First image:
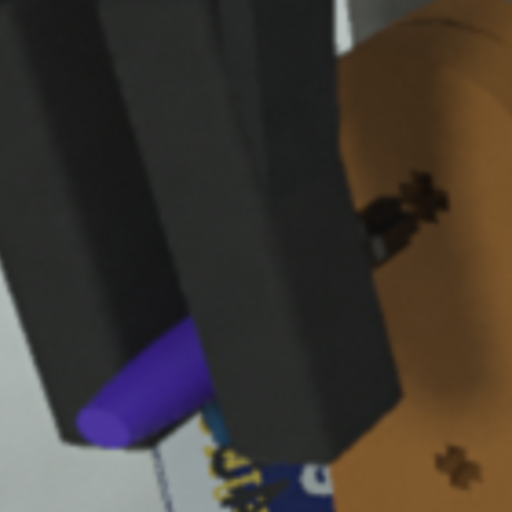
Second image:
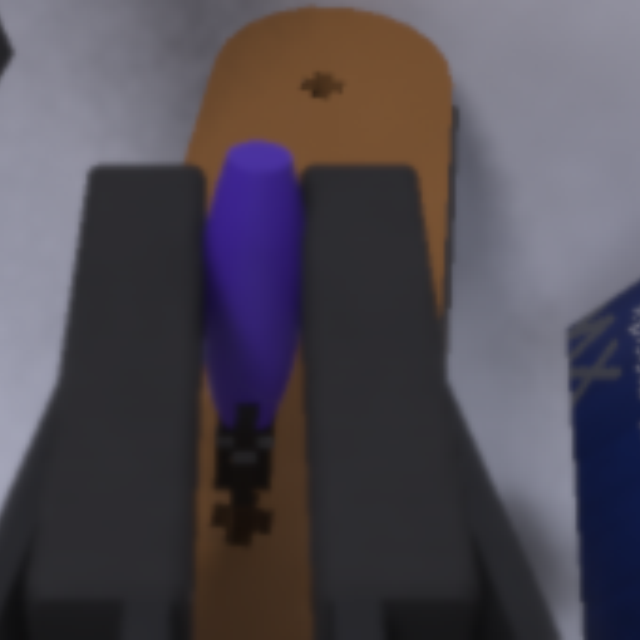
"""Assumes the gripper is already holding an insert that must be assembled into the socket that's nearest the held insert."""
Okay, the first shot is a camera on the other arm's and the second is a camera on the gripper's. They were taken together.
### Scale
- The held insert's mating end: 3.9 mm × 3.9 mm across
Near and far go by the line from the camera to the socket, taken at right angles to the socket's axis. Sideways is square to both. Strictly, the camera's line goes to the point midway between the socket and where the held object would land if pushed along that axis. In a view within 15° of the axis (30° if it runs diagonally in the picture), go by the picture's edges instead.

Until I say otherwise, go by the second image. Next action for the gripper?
Twist the insert 9 deg clockwise, as seen from its tail end. Then slide it straight in.

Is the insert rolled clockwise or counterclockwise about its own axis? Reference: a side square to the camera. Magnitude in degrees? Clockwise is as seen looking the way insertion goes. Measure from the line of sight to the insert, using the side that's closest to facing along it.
2 deg counterclockwise

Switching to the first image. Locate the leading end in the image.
(396, 219)

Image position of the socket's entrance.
(424, 197)

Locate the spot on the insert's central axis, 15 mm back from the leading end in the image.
(259, 317)

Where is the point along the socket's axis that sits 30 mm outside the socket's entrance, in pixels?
(143, 420)

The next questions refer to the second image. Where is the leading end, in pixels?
(242, 481)

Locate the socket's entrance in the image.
(241, 518)

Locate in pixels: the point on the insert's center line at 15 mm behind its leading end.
(250, 320)

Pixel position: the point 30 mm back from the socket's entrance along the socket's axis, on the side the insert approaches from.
(243, 175)

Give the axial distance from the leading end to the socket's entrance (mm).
3.7

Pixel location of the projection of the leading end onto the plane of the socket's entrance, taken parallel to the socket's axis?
(241, 518)

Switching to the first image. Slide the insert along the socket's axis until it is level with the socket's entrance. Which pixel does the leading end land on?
(424, 197)
